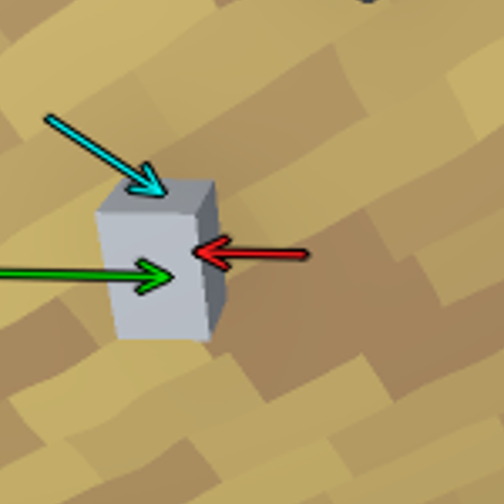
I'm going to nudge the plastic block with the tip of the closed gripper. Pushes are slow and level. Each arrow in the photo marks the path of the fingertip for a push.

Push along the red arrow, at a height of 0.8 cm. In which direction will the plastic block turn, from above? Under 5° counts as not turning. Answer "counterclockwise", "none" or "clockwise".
none
